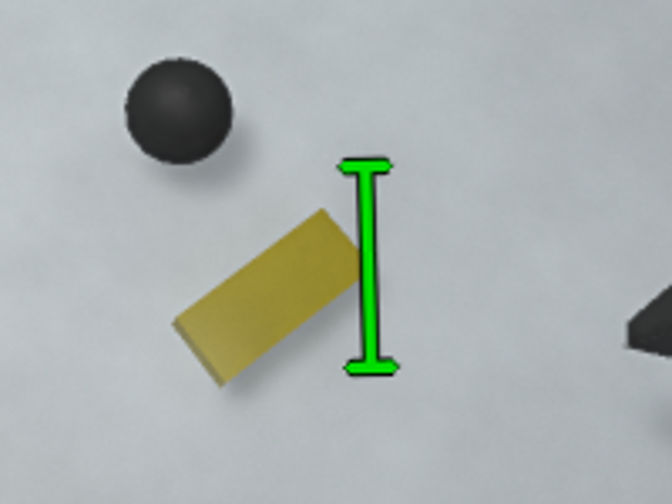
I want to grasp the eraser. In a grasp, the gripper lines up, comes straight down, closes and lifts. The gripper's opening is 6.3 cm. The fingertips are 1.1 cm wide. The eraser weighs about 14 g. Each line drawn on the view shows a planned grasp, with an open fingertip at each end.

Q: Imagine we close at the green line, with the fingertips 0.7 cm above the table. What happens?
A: A finger catches its edge, and pushes it aside.
